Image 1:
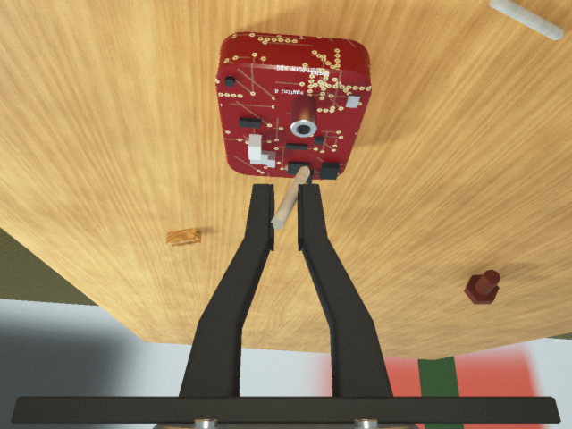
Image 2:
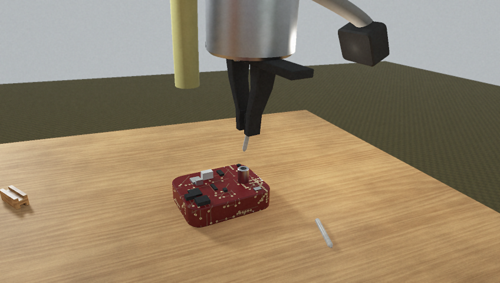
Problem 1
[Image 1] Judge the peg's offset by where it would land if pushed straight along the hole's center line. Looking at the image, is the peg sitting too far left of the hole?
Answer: No

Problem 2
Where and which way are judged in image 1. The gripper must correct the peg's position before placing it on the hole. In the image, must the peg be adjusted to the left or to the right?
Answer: To the left

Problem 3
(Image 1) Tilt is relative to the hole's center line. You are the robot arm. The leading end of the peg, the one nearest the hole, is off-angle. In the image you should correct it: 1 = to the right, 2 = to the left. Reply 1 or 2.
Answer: 2

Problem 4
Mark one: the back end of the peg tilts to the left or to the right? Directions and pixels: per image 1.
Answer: left

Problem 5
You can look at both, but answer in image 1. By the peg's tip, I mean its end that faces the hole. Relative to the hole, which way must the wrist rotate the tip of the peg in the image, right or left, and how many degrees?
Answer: Left, 15 degrees

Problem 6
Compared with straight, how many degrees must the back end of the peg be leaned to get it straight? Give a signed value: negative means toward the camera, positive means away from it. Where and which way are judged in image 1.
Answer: +25°

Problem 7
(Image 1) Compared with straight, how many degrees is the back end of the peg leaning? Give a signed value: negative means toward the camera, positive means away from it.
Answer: -25°
